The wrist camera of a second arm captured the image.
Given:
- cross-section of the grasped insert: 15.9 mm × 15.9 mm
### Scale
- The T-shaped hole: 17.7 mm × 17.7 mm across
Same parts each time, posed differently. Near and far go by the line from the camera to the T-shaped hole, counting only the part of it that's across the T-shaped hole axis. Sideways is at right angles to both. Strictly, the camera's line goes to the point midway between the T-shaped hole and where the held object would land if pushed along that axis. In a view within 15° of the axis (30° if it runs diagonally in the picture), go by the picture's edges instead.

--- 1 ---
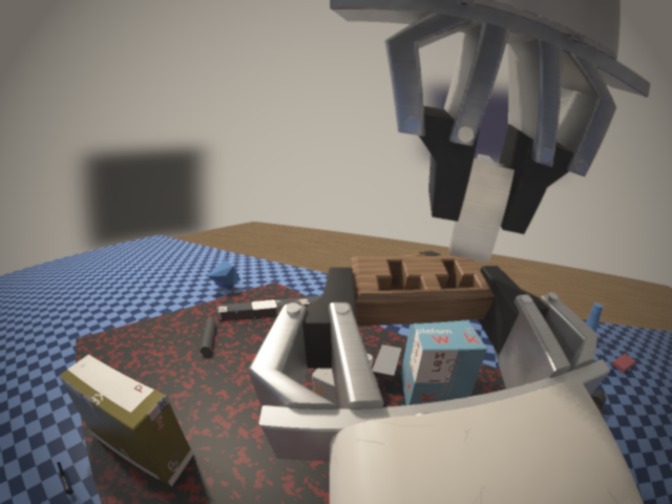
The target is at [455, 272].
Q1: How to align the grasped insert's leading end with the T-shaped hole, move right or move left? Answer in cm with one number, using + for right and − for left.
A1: -0.2

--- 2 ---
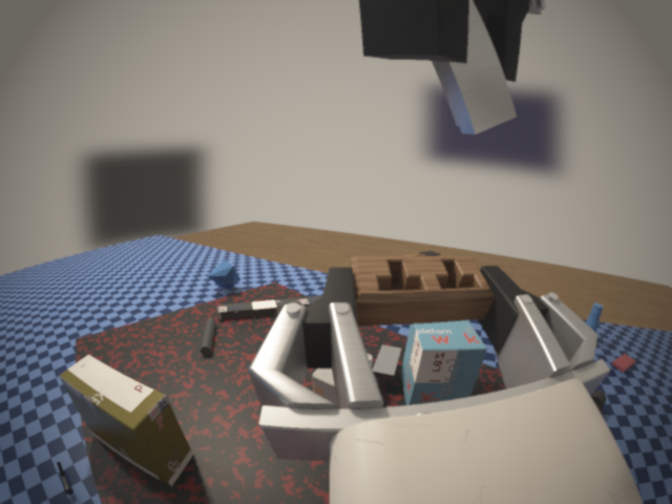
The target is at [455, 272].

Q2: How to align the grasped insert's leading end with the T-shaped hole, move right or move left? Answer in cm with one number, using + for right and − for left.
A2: 0.4

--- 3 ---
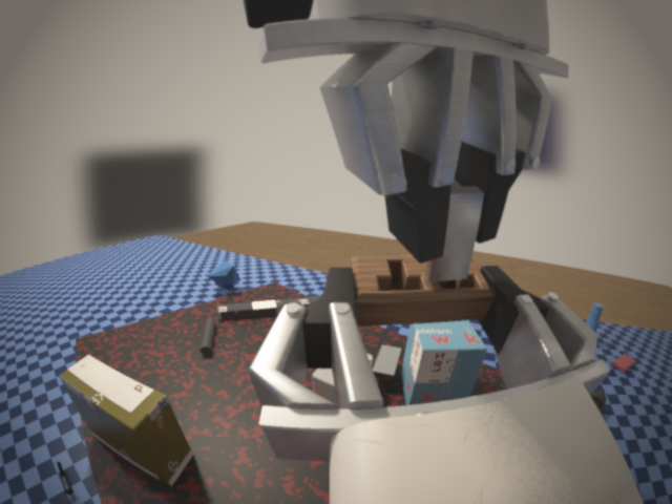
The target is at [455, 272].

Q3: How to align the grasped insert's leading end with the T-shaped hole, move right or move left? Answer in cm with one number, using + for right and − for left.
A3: 0.6

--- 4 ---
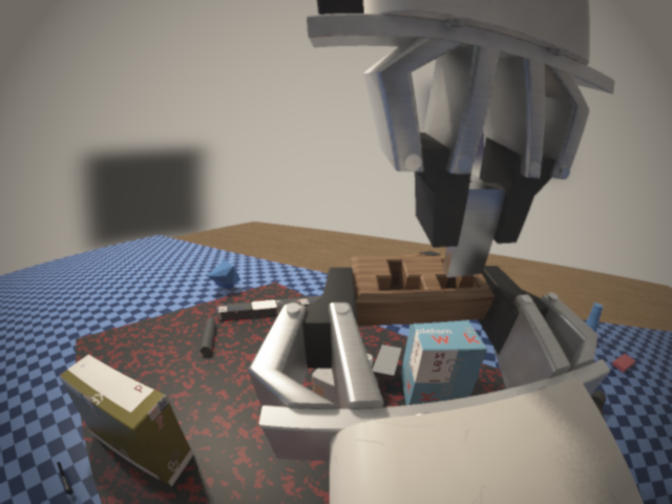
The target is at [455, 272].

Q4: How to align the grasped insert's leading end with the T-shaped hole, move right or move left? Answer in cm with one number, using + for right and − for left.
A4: 0.0

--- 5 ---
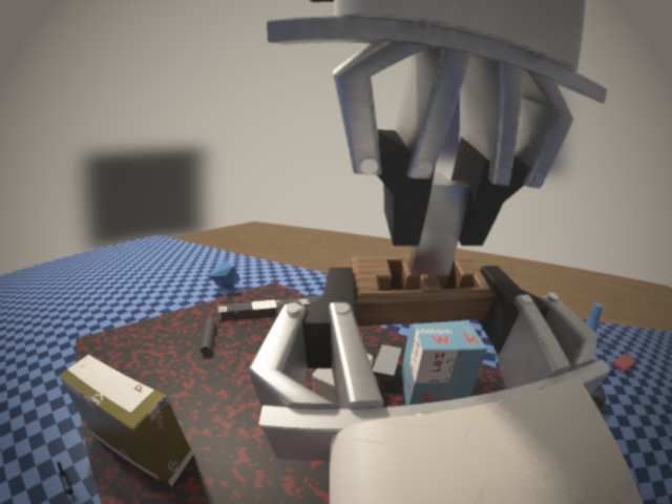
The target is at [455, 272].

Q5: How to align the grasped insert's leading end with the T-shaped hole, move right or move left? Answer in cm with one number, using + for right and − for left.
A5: 1.3

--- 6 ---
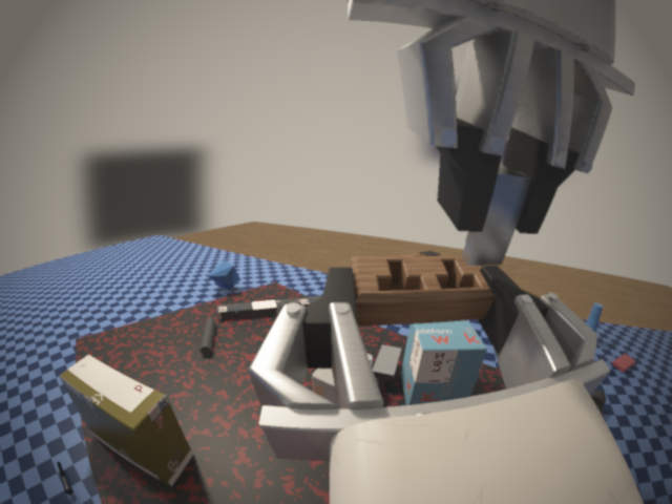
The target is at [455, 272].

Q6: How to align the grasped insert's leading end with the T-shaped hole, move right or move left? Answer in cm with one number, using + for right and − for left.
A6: -0.6

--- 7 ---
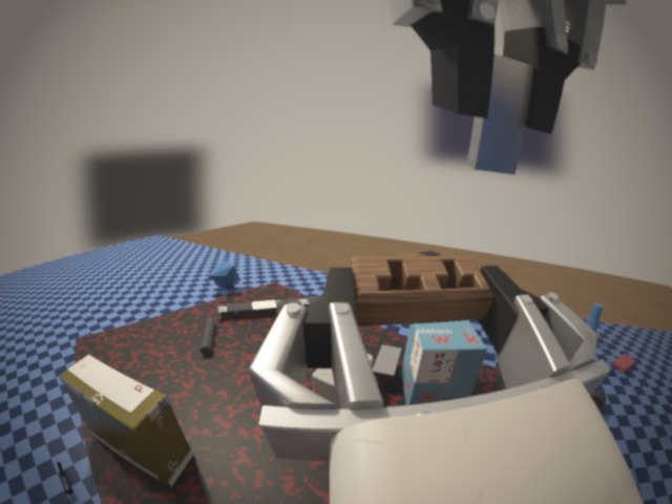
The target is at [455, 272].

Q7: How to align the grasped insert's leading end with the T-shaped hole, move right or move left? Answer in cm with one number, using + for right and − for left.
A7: 0.0

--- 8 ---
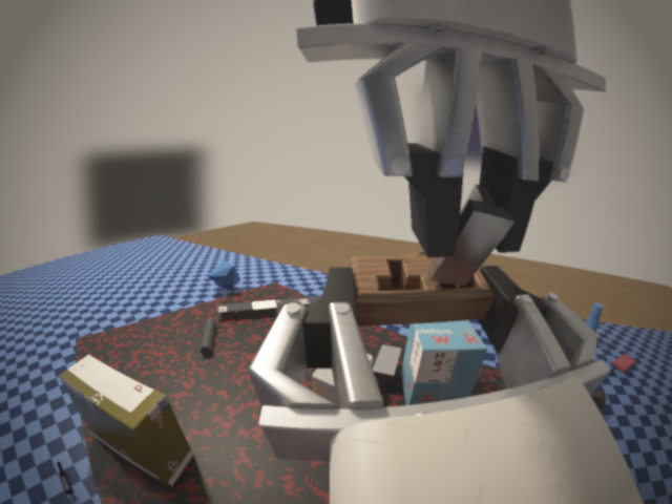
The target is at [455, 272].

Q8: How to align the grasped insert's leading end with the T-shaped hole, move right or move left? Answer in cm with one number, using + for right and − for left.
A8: 0.5
